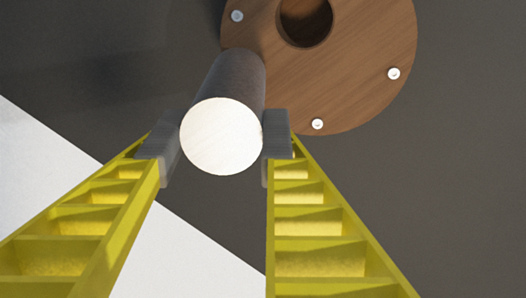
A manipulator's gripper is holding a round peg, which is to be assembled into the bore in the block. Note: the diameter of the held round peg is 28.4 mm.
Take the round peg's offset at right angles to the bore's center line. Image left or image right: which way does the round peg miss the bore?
Image left

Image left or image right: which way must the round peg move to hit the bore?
Image right

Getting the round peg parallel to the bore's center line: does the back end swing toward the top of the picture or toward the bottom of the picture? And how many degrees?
up, 1°

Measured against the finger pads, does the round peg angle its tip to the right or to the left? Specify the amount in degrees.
0°

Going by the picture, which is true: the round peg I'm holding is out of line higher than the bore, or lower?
lower

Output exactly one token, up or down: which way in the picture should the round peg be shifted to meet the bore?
up

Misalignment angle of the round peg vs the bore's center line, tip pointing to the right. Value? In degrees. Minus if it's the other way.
-7
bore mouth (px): [303, 18]
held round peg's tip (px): [238, 74]
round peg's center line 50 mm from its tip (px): [230, 104]
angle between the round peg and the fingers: 0°
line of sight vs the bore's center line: 7°
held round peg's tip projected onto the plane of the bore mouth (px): [241, 71]
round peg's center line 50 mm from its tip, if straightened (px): [216, 102]
